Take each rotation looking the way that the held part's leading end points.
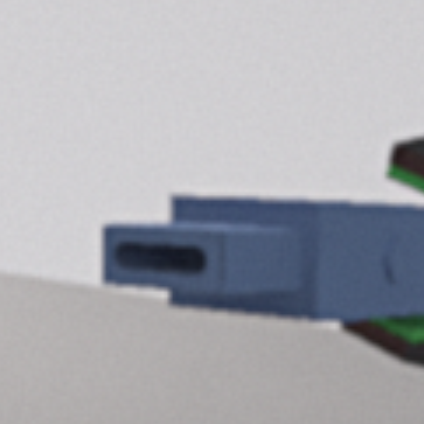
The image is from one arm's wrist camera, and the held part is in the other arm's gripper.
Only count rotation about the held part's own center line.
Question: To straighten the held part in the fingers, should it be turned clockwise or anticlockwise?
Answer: Anticlockwise
